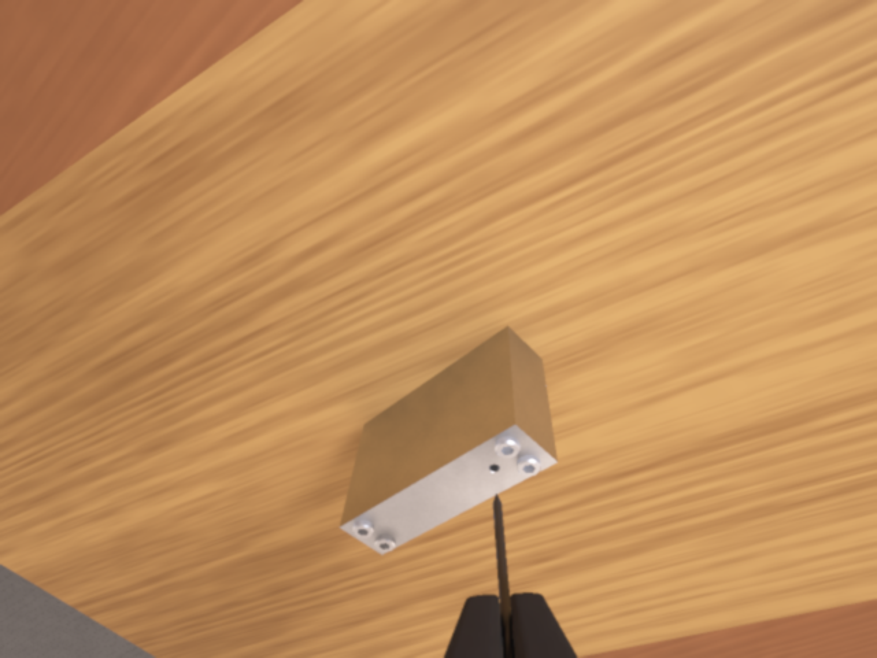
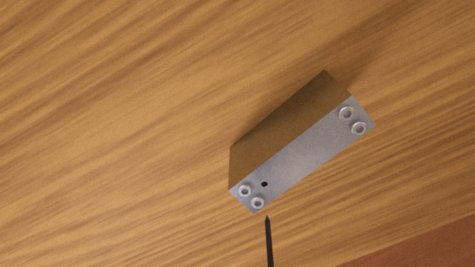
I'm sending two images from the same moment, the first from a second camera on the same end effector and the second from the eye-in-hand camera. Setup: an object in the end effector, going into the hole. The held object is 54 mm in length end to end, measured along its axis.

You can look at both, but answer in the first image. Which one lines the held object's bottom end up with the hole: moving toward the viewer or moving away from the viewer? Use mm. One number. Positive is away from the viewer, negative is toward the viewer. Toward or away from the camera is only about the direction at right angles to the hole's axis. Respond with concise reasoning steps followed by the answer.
The first image: tip at (496, 493), hole at (494, 468)
The second image: tip at (266, 215), hole at (264, 184)
Let g be the gap along the axis, d the offset away from the first image's camera, and s the offset to the right in the first image
s ≈ 0.3 mm
In the first image it looks 5.3 mm out along the axis: 0.75 g + 0.66 d = 5.3
In the second image it looks 11.3 mm out along the axis: 0.56 g - 0.82 d - 0.07 s = 11.3
Solving: g = 12.0 mm, d = -5.6 mm
=> 5.6

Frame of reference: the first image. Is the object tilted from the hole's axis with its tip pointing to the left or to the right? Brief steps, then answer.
Tip at (496, 493)
30 mm back along its center line: (506, 626)
If it were straight, that would be at (500, 636)
The difference has a component of 6.3 px to the right
At about 5.94 px/mm, that's 6.3 / 5.94 = 1.1 mm
Its tail end leans asin(1.1 / 30) = 2° that way, so its tip points to the left
=> left

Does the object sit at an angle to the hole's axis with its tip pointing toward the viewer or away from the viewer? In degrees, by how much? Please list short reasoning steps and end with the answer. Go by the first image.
Tip at (496, 493)
30 mm back along its center line: (506, 626)
If it were straight, that would be at (500, 636)
The difference has a component of 8.5 px toward the viewer
At about 3.0 px/mm, that's 8.5 / 3.0 = 2.8 mm
Its tail end leans asin(2.8 / 30) = 5° that way, so its tip points away from the viewer
=> away, 5°

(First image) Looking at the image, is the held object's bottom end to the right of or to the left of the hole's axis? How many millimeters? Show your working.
Tip at (496, 493), hole at (494, 468)
Gap along the axis ≈ 11.9 mm
Pushed straight in, it lands at (495, 451)
Its miss has a component of 1.3 px to the right
Scale that way ≈ 4.28 px/mm
Offset = 1.3 / 4.28 = 0.3 mm
=> right, 0.3 mm

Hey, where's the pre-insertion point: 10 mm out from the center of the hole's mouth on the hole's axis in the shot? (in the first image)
(495, 503)

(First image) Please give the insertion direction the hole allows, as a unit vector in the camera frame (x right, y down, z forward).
[0.05, -0.58, 0.81]

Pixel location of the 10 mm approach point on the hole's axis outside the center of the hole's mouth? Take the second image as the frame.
(266, 199)

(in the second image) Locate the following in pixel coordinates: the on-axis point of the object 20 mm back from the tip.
(270, 261)

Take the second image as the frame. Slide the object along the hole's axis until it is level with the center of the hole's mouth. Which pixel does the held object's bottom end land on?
(264, 196)

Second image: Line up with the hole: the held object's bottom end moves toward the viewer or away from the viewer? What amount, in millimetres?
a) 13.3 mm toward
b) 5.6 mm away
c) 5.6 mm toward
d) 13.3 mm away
c

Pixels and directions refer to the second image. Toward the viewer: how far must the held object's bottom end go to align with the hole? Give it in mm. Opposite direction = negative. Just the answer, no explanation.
5.6
